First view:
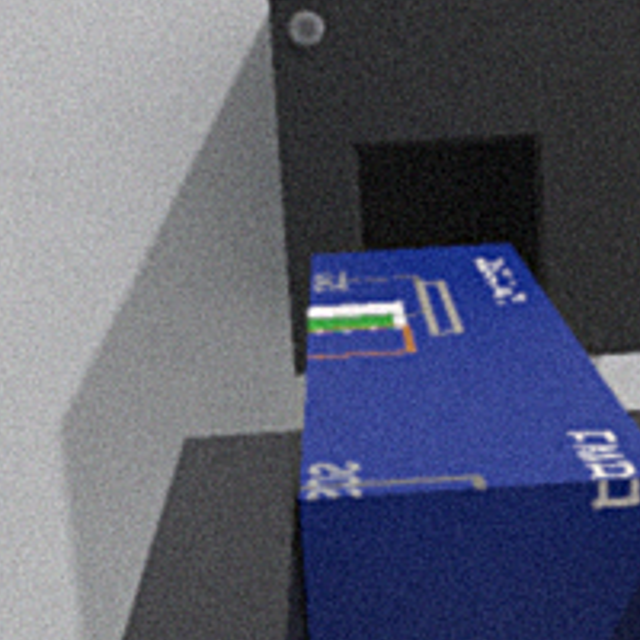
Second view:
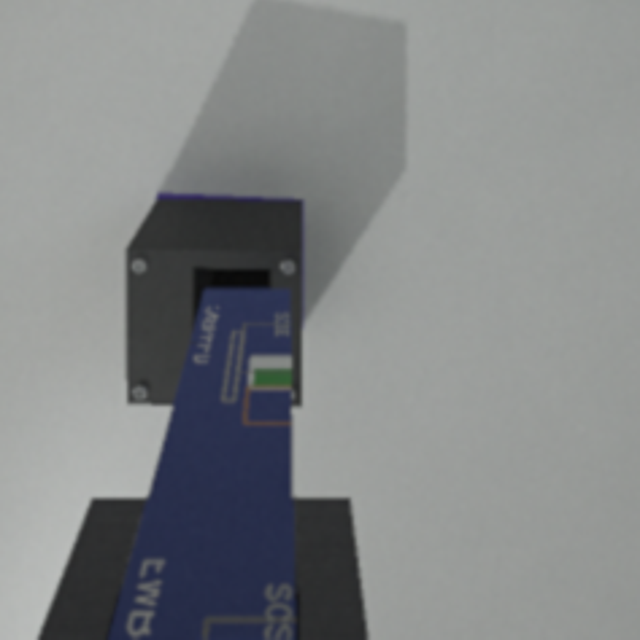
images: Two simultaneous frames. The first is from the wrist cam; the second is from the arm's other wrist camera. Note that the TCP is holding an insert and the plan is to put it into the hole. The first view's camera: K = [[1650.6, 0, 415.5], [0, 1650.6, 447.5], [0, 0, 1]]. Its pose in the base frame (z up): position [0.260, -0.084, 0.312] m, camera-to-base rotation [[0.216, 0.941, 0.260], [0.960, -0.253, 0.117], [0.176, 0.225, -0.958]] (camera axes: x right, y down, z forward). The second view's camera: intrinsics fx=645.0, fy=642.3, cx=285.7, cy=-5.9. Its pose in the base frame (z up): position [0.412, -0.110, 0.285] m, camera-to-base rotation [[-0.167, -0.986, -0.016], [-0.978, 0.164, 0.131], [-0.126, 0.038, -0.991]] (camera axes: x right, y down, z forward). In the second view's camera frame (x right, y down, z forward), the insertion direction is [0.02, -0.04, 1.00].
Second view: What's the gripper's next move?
Tilt the insert's back end 2° further from the camera, pivoting on its leading end. Shift the insert 6.6 mm to the left and 12.4 mm further from the camera. Then push it straight in.
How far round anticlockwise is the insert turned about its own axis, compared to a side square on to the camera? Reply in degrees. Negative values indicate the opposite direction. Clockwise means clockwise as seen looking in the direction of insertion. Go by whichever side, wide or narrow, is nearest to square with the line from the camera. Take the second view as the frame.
7
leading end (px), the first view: (415, 346)
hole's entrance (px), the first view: (450, 234)
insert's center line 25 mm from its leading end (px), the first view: (426, 389)
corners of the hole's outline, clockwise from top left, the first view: (357, 149), (535, 139), (541, 316), (367, 327)
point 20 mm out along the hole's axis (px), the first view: (462, 248)
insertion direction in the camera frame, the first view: [-0.07, -0.23, 0.97]
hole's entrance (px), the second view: (232, 306)
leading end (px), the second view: (247, 331)
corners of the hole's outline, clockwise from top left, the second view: (194, 269), (269, 269), (270, 343), (194, 343)
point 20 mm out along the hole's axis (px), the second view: (226, 337)
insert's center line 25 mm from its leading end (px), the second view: (242, 378)
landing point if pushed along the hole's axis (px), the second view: (255, 277)
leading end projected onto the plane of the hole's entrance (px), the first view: (400, 307)
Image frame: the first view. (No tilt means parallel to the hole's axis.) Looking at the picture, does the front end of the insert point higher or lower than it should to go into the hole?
higher
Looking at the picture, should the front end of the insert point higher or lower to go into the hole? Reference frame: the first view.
lower
